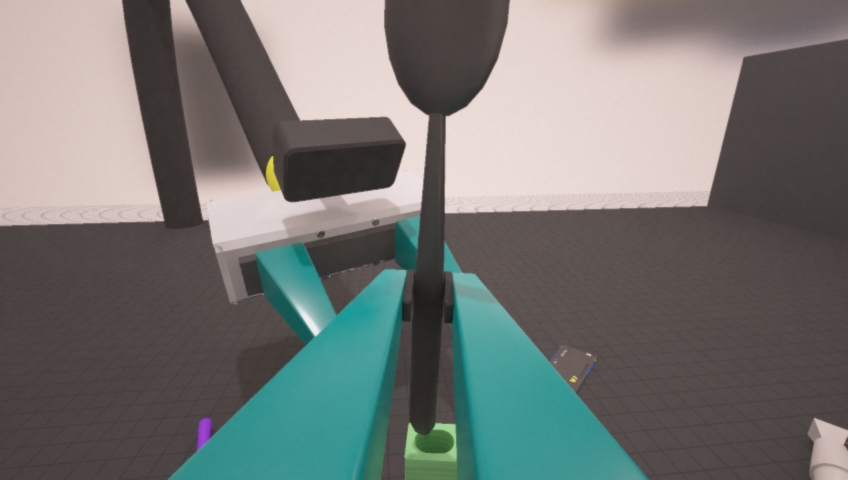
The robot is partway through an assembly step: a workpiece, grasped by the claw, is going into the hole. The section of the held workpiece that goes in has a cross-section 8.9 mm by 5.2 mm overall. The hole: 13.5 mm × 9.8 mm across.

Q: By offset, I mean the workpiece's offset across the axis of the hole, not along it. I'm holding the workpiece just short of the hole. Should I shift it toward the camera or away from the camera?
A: I should shift it away from the camera.
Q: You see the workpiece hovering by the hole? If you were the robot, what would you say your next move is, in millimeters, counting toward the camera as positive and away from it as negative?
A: -1.1 mm
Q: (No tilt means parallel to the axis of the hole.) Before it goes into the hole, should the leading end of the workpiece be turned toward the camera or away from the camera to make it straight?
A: toward
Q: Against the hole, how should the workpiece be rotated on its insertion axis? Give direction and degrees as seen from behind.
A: Anticlockwise 20°
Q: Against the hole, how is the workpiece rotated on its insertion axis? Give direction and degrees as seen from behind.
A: Clockwise 20°
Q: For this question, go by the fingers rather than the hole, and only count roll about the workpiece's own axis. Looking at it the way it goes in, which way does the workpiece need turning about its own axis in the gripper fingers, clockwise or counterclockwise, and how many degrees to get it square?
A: 22° counterclockwise
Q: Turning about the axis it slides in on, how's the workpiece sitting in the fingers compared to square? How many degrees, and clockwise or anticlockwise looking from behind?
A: 22 degrees clockwise
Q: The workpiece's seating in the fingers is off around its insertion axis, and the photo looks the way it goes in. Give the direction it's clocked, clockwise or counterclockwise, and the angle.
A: clockwise, 22°
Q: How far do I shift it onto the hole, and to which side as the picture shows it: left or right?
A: 4.2 mm to the right
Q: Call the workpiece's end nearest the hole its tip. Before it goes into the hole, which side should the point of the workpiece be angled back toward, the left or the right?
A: It should be angled back toward the right.
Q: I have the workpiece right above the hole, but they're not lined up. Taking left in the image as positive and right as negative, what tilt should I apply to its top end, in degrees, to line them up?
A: 2°
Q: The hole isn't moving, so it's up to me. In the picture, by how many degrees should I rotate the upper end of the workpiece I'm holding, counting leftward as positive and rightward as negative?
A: 2°
